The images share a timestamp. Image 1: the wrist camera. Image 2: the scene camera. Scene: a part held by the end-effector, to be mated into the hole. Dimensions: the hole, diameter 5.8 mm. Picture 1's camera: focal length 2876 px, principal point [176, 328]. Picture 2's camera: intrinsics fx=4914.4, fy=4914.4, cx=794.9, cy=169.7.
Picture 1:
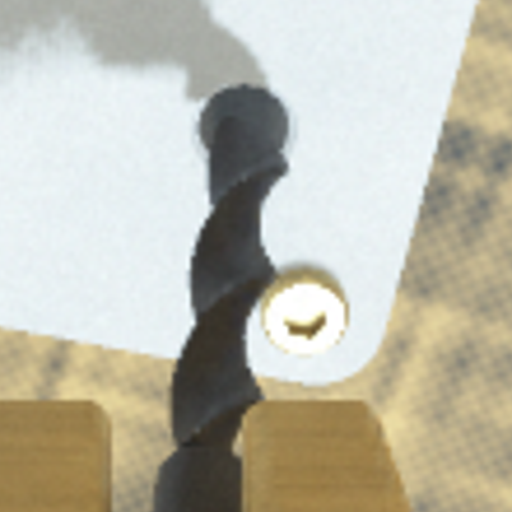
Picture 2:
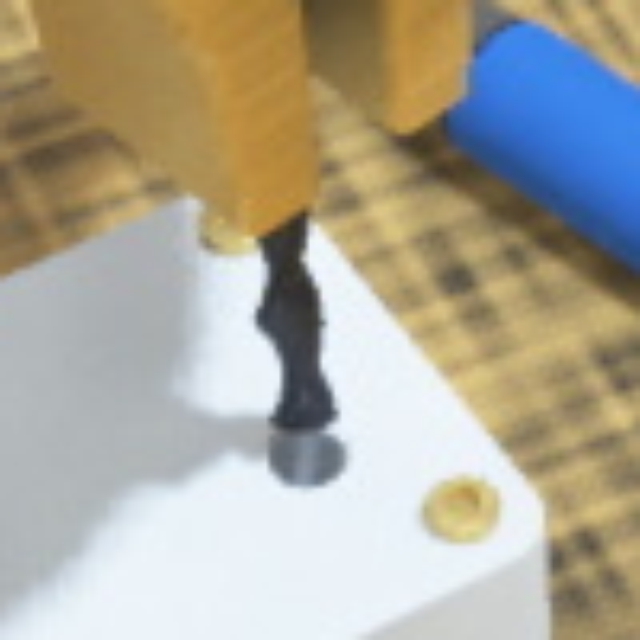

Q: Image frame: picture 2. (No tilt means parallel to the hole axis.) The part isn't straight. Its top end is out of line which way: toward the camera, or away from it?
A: toward

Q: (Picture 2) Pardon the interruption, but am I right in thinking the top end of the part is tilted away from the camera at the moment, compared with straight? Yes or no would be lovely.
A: No

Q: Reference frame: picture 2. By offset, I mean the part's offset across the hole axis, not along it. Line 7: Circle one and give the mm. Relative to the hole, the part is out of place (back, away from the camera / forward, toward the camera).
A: Back, away from the camera, 0.6 mm

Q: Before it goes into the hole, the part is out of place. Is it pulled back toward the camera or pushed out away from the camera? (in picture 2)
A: Pushed out
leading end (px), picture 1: [251, 144]
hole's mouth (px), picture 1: [244, 130]
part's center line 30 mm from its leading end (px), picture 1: [214, 413]
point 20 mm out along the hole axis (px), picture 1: [251, 274]
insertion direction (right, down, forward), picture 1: [0.00, -0.47, 0.88]
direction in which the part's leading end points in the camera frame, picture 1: [0.09, -0.53, 0.84]
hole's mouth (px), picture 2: [307, 453]
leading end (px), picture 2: [303, 419]
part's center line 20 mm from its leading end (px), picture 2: [279, 258]
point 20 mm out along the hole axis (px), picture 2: [288, 270]
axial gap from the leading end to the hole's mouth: 3.2 mm
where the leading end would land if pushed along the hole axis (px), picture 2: [306, 447]
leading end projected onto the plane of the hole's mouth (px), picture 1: [250, 123]

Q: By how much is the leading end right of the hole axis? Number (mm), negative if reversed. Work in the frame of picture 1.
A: 0.4
